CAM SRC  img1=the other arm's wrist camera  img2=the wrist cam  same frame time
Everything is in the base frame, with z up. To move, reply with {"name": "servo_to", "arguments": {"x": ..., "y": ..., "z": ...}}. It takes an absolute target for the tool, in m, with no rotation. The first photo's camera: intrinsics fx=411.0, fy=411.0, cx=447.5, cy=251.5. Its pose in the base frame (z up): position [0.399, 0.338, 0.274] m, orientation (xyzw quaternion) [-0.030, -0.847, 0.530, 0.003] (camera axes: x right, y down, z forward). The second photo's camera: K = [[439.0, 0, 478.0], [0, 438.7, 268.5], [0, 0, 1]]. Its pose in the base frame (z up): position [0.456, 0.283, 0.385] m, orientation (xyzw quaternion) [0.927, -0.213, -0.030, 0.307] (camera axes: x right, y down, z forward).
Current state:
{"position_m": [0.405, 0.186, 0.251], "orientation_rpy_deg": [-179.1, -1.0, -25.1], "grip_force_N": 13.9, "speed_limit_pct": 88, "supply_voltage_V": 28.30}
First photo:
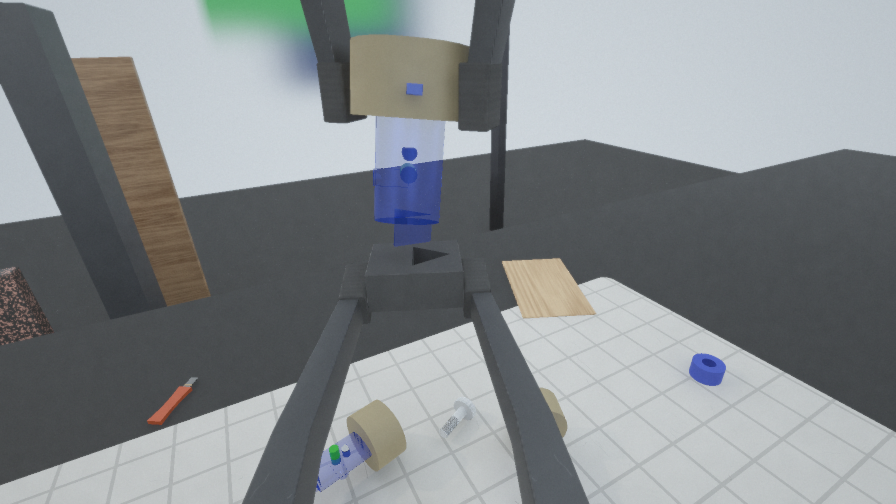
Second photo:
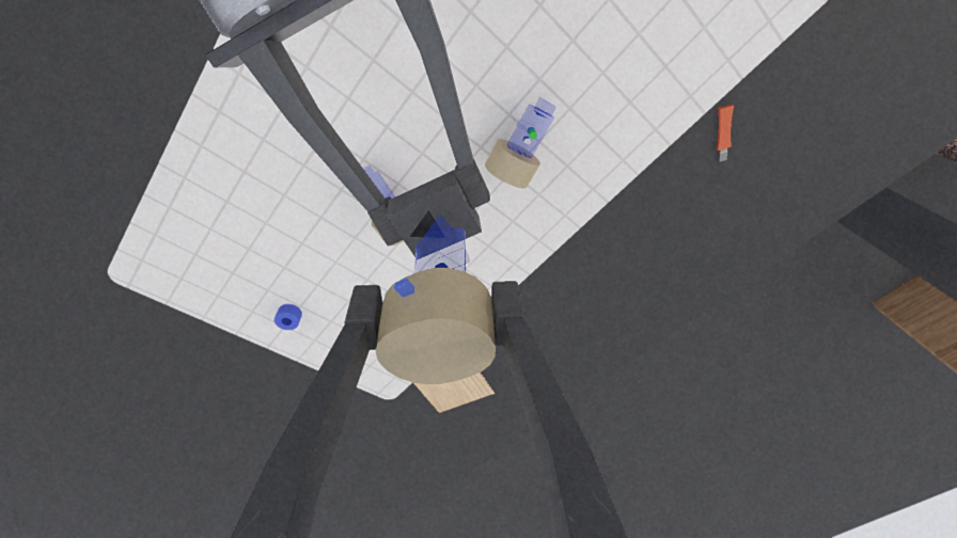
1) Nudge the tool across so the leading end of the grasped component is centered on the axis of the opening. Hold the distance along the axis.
{"name": "servo_to", "arguments": {"x": 0.398, "y": 0.185, "z": 0.251}}
